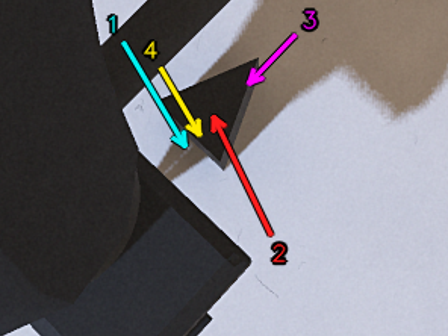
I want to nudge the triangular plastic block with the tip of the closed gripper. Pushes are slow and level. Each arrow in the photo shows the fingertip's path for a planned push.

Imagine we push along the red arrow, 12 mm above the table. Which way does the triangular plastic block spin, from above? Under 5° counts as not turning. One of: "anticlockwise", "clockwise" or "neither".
clockwise
